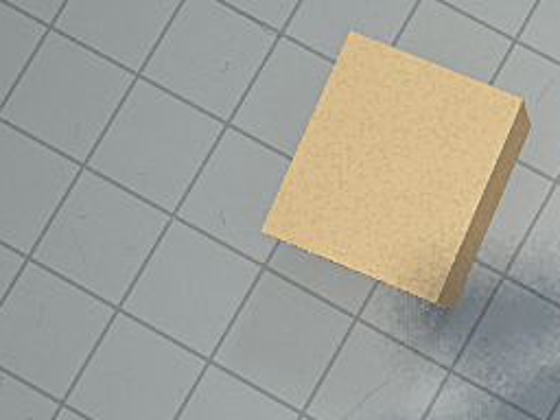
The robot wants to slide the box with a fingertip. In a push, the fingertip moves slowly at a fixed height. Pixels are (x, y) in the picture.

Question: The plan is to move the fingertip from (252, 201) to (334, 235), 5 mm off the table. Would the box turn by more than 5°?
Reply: Yes.
